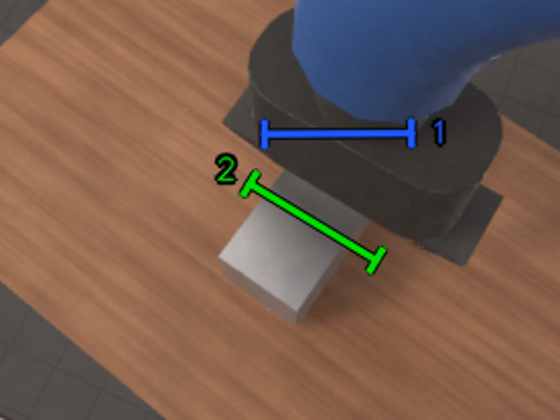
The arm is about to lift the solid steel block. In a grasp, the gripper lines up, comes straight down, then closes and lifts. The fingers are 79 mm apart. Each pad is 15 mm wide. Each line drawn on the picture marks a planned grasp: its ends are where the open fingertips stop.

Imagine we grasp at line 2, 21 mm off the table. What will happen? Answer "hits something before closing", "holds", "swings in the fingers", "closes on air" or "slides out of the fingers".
holds
